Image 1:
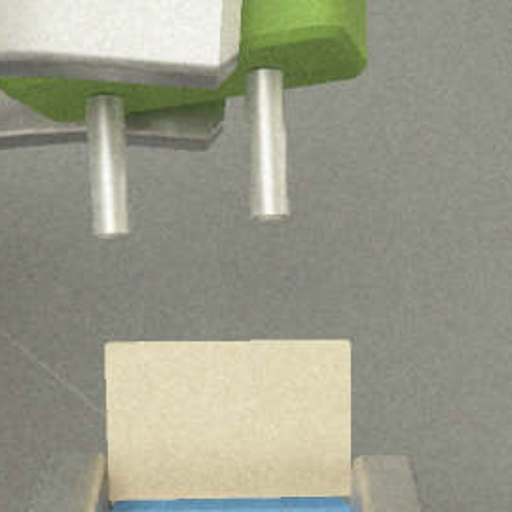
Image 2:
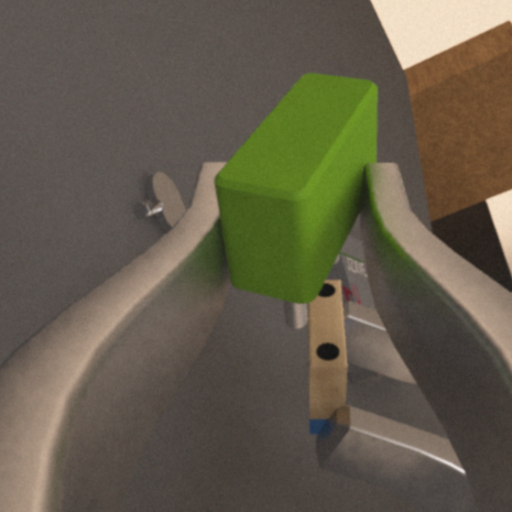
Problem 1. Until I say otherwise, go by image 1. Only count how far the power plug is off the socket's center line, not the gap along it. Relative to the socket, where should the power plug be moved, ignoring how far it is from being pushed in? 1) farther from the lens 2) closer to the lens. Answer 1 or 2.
2
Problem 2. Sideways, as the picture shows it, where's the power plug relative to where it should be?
Too far left
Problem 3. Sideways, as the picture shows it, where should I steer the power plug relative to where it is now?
Further right
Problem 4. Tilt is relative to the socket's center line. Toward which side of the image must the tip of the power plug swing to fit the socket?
Left
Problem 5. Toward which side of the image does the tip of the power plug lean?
Right
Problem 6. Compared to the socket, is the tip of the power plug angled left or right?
Right.
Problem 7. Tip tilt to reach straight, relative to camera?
3° away from the camera.
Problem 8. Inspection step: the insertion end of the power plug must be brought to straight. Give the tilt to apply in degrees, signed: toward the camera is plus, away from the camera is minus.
-3°
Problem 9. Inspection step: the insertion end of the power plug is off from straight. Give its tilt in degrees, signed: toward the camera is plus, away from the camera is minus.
3°
